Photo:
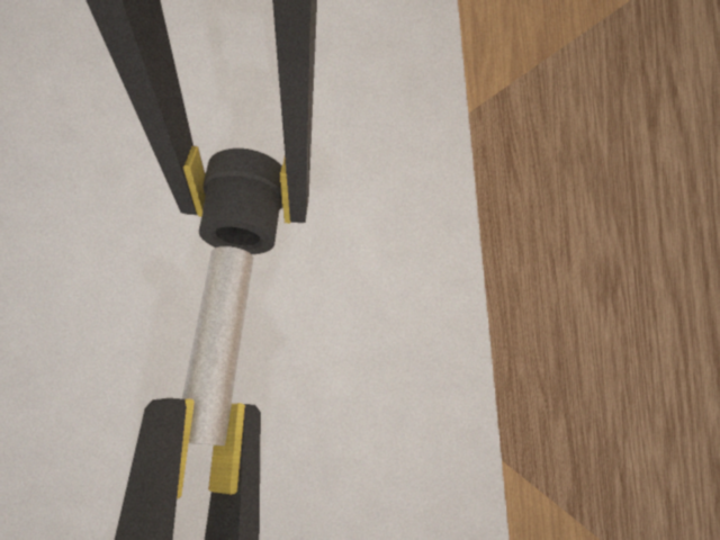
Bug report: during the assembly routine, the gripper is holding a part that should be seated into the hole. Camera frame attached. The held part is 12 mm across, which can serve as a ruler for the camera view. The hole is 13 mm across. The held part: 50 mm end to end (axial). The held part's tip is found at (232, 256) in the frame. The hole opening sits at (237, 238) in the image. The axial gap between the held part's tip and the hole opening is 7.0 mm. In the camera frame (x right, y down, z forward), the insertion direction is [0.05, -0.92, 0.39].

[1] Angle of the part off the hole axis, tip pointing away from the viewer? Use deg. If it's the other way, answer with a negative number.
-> 0.0
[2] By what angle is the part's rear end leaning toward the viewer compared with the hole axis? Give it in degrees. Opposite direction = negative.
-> 0.0
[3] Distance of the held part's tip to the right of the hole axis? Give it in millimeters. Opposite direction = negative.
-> -0.5
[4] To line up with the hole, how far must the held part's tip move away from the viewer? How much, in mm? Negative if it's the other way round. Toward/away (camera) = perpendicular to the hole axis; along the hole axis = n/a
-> +3.1
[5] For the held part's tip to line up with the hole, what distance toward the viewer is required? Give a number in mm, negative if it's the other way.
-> -3.1
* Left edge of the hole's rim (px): (214, 234)
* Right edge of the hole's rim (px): (259, 242)
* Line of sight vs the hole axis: 64.8°
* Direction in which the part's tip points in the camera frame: [0.05, -0.92, 0.39]
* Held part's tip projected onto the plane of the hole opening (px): (236, 234)
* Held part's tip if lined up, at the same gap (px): (233, 260)
